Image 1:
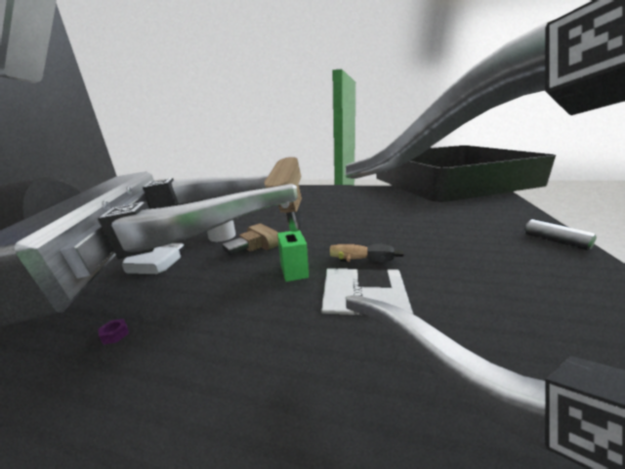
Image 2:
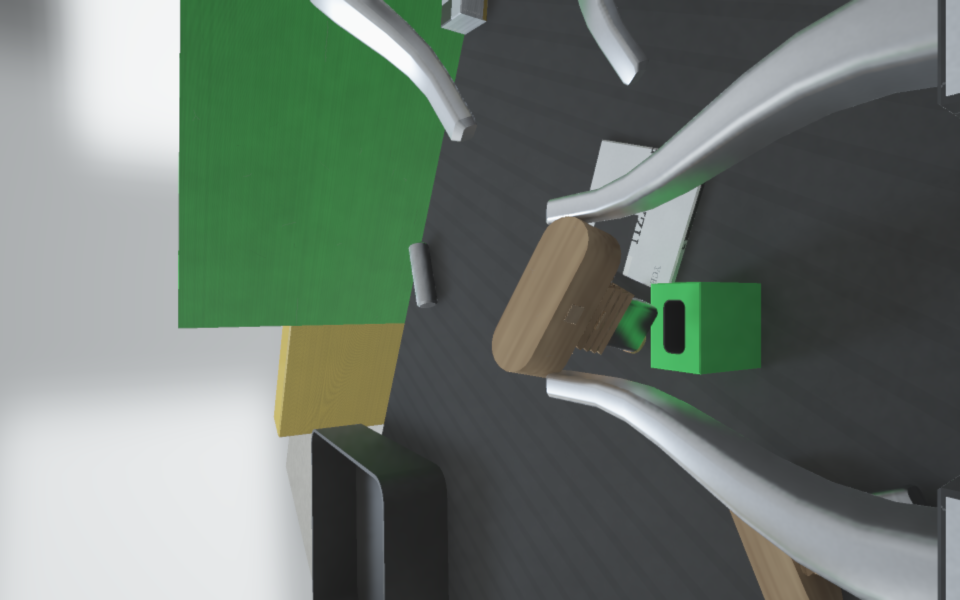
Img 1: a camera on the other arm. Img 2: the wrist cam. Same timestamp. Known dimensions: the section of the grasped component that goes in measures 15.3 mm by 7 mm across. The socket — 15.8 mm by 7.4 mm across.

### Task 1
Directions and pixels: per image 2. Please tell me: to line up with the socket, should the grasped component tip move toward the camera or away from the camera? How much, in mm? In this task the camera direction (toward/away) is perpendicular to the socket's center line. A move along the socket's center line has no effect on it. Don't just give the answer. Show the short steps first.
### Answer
Image 2: tip at [639, 327], socket at [674, 326]
Image 1: tip at [296, 225], socket at [291, 238]
Let g be the gap along the axis, d the offset away from image 2's camera, and s the offset downward in image 2
s ≈ -0.3 mm
In image 2 it looks 9.7 mm out along the axis: 0.64 g + 0.77 d = 9.7
In image 1 it looks 8.8 mm out along the axis: 0.91 g + 0.08 d + 0.4 s = 8.8
Solving: g = 9.4 mm, d = 4.8 mm
Answer: toward, 4.8 mm
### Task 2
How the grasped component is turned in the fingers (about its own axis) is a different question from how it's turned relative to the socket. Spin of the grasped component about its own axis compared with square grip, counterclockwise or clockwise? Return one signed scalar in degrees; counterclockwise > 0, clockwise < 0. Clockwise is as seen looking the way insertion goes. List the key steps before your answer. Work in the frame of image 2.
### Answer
Across its tip, its midline runs from [627, 348] to [651, 305]
Square in the fingers, that would run from [636, 351] to [642, 303]
So it's rolled about 26° clockwise
Answer: -26
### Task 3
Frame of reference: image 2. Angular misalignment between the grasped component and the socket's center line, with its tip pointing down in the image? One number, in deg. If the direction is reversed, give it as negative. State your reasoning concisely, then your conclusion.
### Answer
Tip at [639, 327]
30 mm back along its center line: [577, 307]
If it were straight, that would be at [560, 330]
The difference has a component of 21.5 px up in the image
At about 3.75 px/mm, that's 21.5 / 3.75 = 5.7 mm
Its back end leans asin(5.7 / 30) = 11° that way, so its tip points down in the image
Answer: 11
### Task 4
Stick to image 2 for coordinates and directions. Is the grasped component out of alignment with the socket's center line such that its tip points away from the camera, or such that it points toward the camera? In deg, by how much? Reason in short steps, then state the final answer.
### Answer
Tip at [639, 327]
30 mm back along its center line: [577, 307]
If it were straight, that would be at [560, 330]
The difference has a component of 14.1 px toward the camera
At about 2.44 px/mm, that's 14.1 / 2.44 = 5.8 mm
Its back end leans asin(5.8 / 30) = 11° that way, so its tip points away from the camera
Answer: away, 11 degrees
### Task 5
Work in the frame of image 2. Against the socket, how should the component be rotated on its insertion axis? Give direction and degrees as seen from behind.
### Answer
Anticlockwise 25°
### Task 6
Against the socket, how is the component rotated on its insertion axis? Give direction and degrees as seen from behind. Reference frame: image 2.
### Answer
Clockwise 25°
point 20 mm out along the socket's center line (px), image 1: [288, 213]
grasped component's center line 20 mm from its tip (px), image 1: [290, 203]
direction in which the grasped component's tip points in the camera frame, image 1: [0.17, 0.77, 0.62]
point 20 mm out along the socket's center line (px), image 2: [625, 328]
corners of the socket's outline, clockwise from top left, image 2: [664, 300], [684, 300], [684, 354], [664, 351]
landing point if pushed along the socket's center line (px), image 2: [660, 326]
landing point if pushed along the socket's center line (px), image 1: [297, 237]
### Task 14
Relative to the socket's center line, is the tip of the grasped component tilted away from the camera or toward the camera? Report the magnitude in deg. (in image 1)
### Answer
away, 13 degrees
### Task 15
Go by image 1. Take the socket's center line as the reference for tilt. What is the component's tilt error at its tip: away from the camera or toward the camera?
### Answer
The tip is off by 13° away from the camera.
